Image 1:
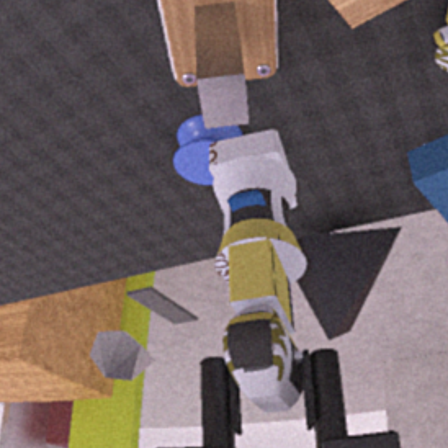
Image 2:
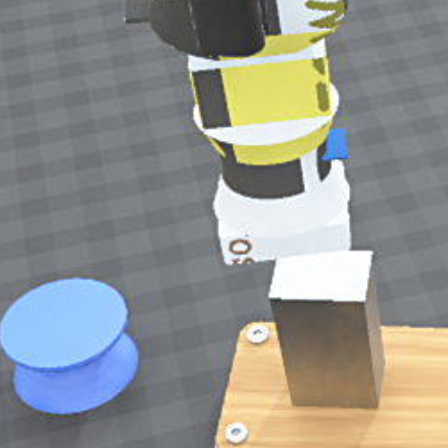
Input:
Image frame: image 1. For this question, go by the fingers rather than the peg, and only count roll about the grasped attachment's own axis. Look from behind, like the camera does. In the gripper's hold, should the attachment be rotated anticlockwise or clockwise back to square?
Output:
It should be rotated clockwise by 12 degrees.
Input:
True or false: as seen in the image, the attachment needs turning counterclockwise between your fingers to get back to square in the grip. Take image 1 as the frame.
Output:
False
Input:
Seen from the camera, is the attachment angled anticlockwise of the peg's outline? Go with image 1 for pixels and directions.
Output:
Yes
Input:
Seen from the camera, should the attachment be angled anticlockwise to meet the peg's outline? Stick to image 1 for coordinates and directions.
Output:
No
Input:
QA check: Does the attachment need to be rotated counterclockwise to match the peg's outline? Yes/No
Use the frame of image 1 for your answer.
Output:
No
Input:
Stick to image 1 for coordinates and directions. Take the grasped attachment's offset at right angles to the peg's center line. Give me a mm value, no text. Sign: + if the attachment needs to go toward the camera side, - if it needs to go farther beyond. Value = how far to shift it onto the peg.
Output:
4.1
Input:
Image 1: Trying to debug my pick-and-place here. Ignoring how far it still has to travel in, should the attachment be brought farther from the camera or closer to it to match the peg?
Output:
Closer
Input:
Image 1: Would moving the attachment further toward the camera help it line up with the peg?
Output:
Yes
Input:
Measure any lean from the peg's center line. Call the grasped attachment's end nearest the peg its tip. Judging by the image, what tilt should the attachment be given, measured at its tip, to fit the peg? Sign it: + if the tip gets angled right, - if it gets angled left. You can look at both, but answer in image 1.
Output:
-2°
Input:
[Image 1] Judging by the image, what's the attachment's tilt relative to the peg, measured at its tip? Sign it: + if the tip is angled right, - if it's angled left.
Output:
2°
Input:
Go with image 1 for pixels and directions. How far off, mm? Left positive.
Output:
-7.2 mm
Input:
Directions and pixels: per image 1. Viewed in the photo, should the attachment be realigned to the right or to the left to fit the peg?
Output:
Left
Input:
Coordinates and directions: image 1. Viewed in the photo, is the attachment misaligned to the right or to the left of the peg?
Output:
Right
